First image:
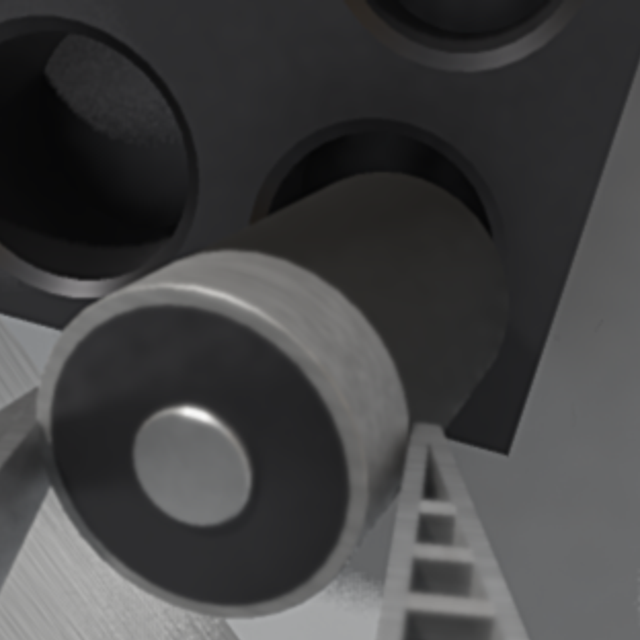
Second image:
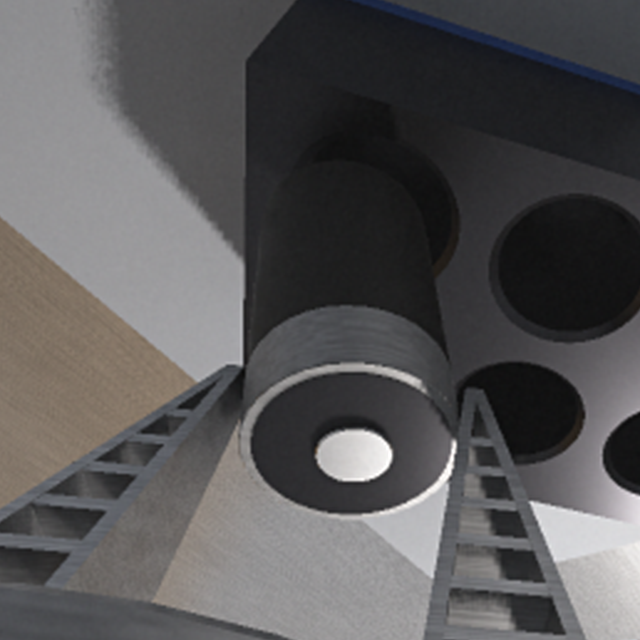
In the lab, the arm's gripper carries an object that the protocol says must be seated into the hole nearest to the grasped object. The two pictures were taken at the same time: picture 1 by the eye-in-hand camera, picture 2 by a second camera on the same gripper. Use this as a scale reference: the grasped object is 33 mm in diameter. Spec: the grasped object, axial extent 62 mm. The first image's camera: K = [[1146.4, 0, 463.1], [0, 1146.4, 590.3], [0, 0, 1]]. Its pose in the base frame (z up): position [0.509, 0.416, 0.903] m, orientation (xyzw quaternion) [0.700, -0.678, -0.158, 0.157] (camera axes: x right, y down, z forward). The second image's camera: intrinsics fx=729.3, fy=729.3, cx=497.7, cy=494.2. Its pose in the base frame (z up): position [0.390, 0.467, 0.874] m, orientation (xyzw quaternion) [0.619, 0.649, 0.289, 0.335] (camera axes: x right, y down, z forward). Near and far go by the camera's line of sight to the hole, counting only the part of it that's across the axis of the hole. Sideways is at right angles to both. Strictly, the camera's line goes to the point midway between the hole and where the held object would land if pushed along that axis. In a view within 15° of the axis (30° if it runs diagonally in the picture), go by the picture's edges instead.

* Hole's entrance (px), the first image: (377, 257)
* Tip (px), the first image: (391, 297)
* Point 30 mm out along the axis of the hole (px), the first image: (354, 316)
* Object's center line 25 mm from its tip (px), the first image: (329, 351)
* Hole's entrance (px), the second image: (373, 219)
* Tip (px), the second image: (345, 240)
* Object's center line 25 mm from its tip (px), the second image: (348, 311)
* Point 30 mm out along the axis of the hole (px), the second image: (346, 296)
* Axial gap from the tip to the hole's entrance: 13.2 mm
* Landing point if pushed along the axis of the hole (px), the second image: (357, 209)
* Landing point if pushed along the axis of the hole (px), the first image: (399, 273)
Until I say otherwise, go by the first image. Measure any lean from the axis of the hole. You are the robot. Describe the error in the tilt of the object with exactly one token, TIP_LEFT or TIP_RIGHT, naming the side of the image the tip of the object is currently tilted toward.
TIP_RIGHT
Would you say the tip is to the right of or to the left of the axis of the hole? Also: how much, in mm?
3.8 mm right
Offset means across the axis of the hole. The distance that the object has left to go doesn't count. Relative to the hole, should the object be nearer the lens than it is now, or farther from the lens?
Nearer
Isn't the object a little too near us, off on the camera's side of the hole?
No
